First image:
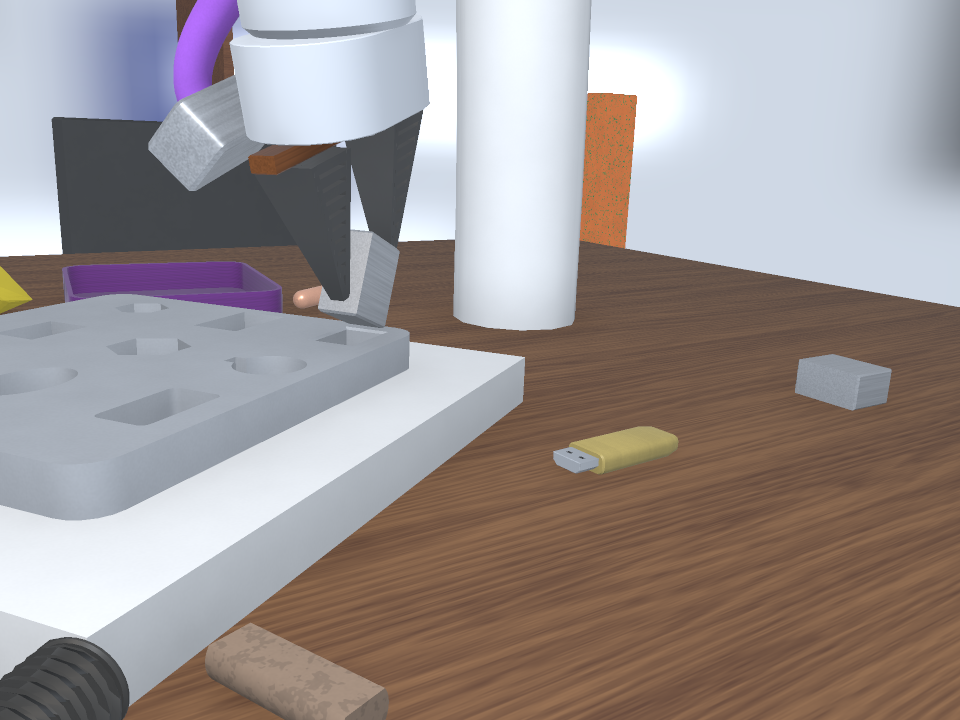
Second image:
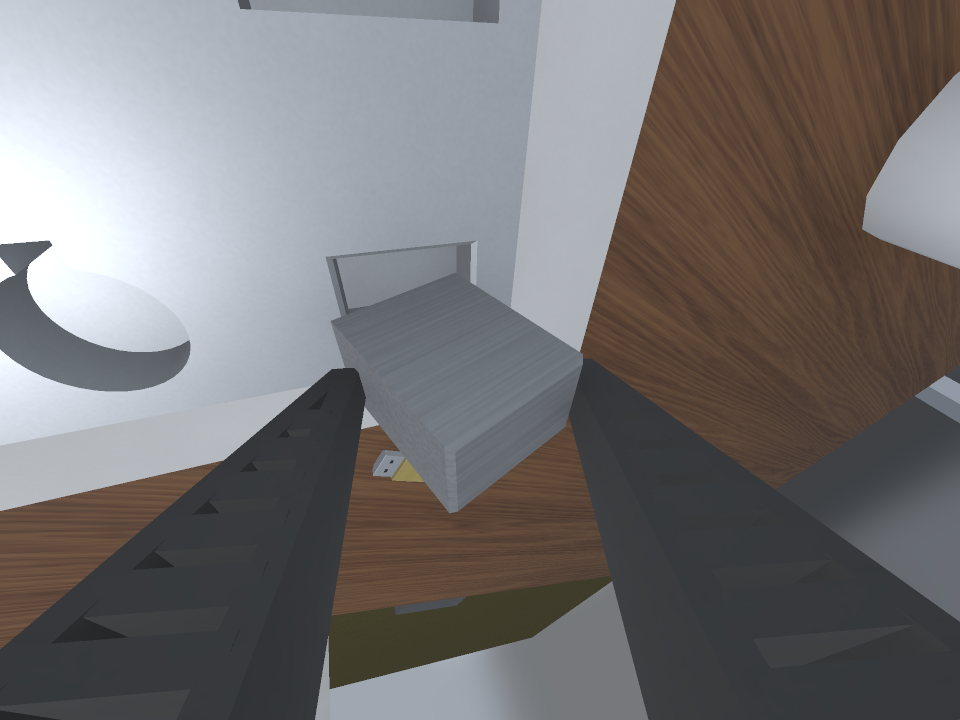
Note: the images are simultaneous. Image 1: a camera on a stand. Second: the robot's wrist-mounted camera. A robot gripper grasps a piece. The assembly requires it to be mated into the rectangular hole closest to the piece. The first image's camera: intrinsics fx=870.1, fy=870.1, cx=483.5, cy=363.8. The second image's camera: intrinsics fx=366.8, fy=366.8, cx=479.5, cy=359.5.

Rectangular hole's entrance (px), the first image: [348, 335]
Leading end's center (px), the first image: [351, 320]
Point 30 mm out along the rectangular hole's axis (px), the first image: [348, 260]
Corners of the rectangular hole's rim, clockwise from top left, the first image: [311, 339], [346, 327], [384, 332], [351, 345]
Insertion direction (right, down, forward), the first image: [-0.04, 0.97, 0.25]
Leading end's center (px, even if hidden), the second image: [401, 329]
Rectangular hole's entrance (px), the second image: [410, 294]
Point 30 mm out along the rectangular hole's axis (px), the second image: [447, 396]
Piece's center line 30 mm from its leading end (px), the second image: [507, 424]
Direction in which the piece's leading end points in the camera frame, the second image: [-0.65, -0.52, 0.56]
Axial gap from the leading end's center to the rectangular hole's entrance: 7.3 mm
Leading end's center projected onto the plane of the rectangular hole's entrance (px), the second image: [396, 309]
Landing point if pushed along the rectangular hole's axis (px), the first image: [351, 338]

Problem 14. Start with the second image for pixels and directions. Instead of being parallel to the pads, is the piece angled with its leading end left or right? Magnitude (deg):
Left, 36°

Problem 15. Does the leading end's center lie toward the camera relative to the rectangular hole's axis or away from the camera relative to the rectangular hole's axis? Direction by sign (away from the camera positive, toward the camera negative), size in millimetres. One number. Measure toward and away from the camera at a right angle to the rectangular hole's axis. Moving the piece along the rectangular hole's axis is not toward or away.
2.6

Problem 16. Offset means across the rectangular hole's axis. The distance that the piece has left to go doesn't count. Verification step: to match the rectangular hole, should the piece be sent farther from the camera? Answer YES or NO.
NO

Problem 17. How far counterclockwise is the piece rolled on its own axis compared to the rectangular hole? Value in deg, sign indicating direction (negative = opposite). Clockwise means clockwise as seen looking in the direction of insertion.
1

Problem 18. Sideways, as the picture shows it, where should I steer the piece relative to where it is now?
Further right

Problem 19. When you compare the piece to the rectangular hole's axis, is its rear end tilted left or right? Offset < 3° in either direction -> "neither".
Right

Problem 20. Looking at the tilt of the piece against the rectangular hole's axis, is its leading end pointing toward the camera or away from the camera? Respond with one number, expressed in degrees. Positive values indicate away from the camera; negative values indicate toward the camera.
-4

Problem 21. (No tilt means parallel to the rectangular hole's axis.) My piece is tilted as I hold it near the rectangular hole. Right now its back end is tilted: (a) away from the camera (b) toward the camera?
a

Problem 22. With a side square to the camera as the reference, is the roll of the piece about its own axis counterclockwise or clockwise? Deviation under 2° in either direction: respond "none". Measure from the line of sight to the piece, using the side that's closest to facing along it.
Clockwise

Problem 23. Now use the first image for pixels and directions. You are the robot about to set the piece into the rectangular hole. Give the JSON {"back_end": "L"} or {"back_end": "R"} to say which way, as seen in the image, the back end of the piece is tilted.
{"back_end": "R"}

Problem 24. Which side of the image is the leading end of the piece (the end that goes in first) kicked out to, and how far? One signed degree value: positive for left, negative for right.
11°

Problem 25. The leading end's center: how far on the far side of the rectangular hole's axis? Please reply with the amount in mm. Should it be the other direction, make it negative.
-4.4

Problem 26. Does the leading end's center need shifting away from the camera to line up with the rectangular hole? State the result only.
Yes
